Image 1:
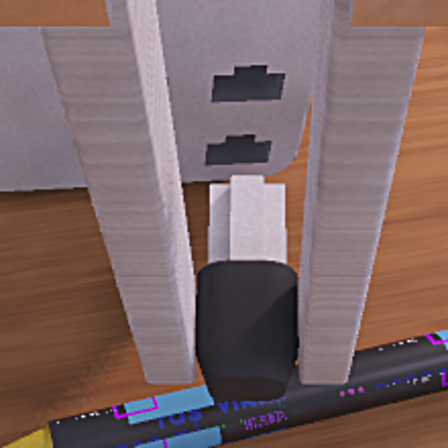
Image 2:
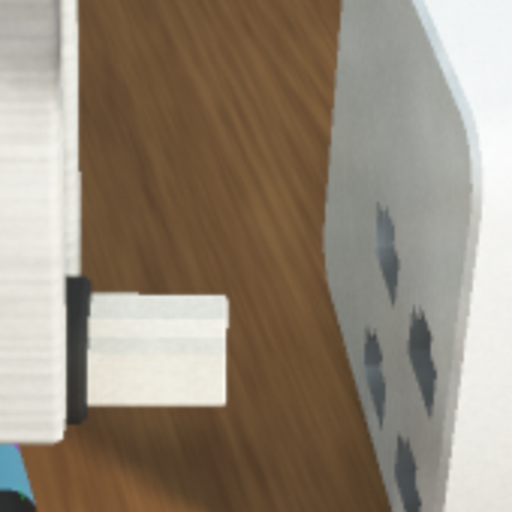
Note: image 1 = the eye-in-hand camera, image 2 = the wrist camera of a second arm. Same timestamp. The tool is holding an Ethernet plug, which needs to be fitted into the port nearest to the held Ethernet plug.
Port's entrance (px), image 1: (247,88)
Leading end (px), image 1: (248,194)
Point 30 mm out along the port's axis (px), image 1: (271,243)
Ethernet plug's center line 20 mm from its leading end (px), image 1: (247,309)
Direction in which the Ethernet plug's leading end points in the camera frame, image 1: [0.00, -0.92, 0.40]
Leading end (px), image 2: (225,349)
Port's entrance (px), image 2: (421,361)
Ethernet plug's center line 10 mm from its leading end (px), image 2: (134,349)
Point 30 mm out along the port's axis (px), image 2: (153,380)
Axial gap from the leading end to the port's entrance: 21.7 mm
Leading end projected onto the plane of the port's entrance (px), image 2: (417,336)
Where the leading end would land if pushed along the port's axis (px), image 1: (231,83)

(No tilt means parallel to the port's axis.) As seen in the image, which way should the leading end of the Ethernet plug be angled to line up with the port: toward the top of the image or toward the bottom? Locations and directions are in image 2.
top

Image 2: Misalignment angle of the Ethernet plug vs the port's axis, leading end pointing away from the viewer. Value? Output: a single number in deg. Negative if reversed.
-6

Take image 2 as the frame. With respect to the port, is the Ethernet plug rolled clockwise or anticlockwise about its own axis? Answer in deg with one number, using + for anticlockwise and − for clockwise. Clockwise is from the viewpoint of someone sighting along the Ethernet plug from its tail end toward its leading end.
6

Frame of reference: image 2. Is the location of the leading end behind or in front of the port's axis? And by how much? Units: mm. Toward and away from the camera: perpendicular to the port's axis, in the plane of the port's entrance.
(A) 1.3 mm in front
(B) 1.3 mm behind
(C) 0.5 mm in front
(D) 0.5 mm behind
B

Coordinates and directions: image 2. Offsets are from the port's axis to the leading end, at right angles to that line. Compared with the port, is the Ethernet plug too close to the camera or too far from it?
Too far

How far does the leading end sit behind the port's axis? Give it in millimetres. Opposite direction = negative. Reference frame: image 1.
-1.8

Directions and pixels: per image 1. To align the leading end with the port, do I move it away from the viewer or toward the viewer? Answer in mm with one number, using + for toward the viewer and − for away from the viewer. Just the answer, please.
-1.8

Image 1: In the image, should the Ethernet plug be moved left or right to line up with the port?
Right

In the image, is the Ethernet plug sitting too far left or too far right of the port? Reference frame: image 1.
Left
